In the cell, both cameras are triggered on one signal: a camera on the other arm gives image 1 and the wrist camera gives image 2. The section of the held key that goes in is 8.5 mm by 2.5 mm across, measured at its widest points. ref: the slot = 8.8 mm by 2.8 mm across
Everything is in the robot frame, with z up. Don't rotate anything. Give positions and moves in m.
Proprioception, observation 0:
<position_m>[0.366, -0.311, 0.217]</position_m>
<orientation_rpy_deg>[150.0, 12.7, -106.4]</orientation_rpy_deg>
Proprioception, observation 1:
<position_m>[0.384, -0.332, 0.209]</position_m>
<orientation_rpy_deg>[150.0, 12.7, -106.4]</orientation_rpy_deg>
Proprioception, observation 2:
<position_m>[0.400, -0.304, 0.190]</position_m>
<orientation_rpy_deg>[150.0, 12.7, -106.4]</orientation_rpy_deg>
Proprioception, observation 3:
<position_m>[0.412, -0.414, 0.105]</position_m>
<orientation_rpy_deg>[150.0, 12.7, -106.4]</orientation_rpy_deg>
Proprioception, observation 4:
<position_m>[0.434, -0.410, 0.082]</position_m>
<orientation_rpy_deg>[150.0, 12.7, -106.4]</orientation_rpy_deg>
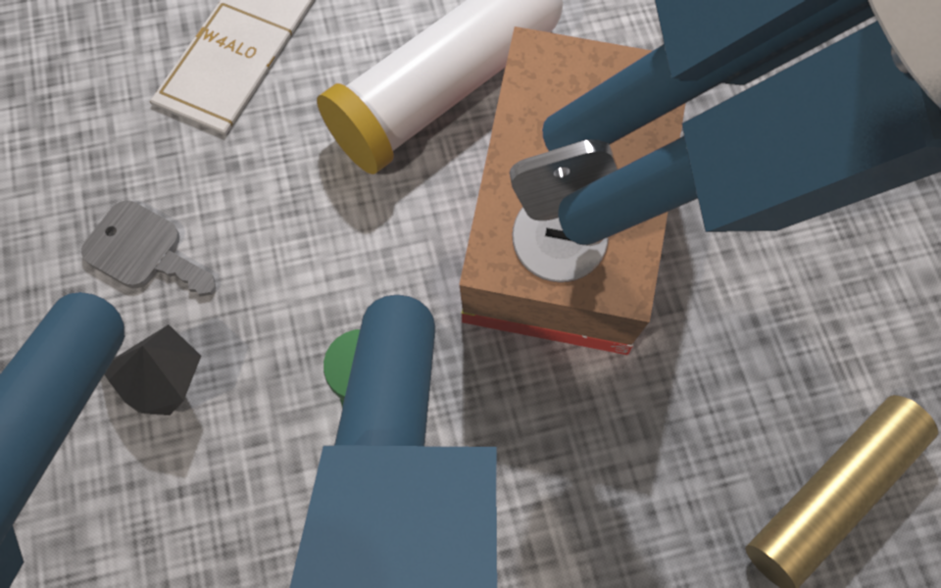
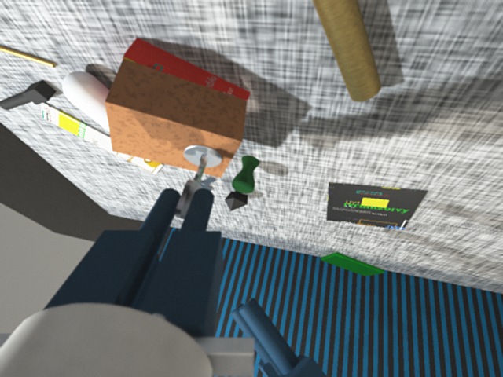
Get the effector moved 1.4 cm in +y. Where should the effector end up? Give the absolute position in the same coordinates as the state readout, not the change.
[0.434, -0.396, 0.082]
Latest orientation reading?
[150.0, 12.7, -106.4]
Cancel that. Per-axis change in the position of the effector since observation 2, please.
[0.034, -0.106, -0.108]
